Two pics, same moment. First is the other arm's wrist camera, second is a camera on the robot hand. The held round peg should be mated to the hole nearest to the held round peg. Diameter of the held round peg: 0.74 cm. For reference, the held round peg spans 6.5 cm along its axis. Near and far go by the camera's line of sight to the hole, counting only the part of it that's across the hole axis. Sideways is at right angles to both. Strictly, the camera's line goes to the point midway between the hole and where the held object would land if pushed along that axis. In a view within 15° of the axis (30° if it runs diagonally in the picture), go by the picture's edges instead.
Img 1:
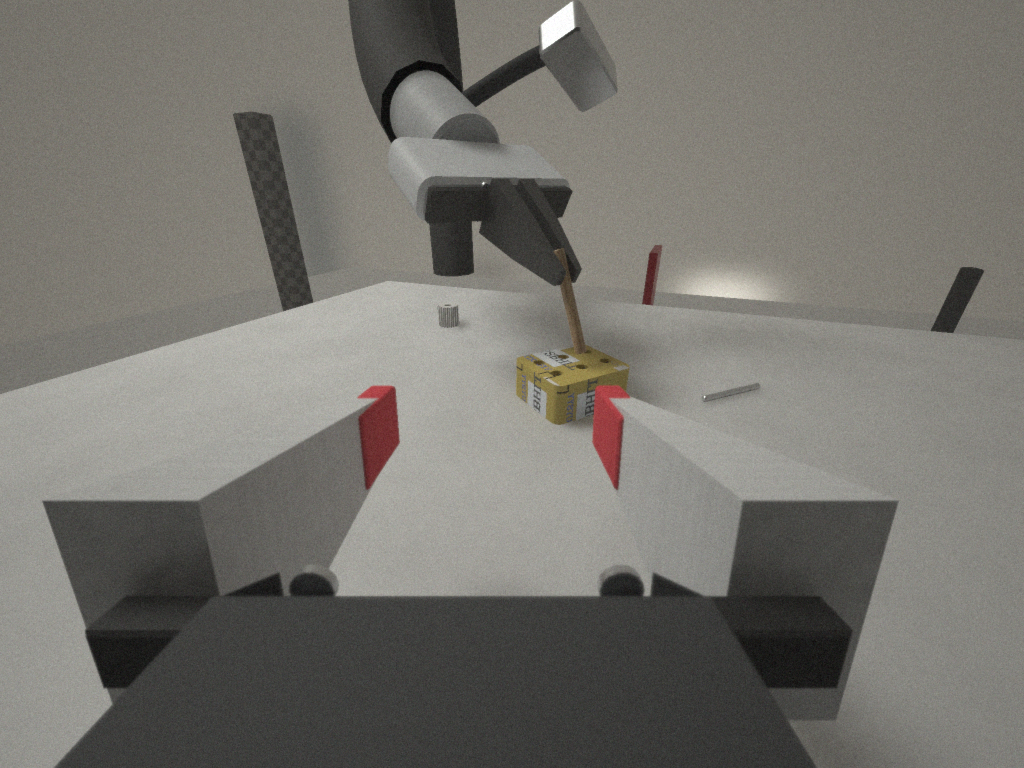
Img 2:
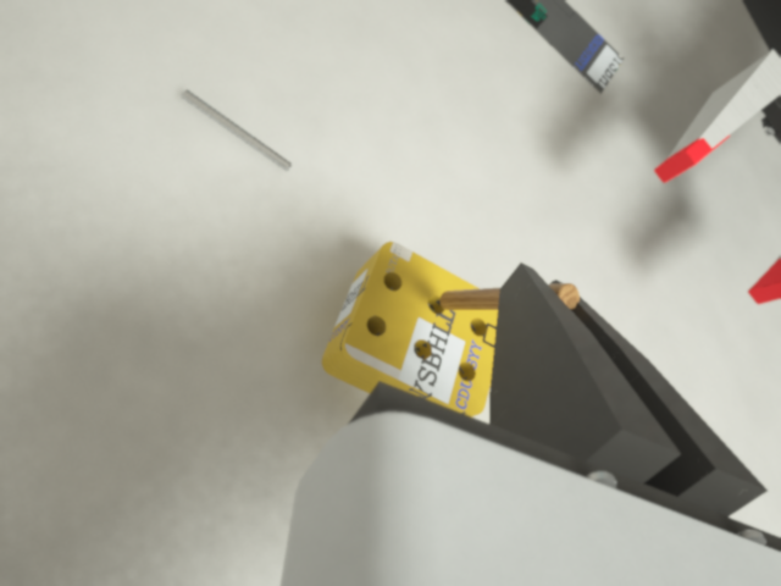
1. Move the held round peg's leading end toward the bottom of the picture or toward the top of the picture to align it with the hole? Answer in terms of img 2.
Up
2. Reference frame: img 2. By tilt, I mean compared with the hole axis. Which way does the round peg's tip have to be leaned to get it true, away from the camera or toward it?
Toward
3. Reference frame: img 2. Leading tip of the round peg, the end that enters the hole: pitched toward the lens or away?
Away
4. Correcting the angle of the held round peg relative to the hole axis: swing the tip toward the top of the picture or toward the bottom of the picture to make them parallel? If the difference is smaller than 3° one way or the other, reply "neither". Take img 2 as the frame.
Down
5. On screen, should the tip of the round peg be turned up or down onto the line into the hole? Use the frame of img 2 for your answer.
down
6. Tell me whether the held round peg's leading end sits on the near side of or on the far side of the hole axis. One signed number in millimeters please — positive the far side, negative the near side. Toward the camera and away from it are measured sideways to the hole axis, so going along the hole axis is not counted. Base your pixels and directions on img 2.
-1
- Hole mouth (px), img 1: [581, 366]
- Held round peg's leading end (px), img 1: [581, 352]
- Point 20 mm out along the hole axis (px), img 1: [584, 337]
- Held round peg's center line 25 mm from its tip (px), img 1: [572, 314]
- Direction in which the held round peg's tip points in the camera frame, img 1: [0.26, 0.94, 0.23]
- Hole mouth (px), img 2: [436, 304]
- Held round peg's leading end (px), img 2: [448, 300]
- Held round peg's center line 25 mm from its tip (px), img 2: [485, 299]
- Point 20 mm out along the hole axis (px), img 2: [463, 286]
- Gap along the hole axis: 9 mm
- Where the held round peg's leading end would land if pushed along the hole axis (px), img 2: [436, 308]
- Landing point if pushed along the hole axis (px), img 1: [580, 366]
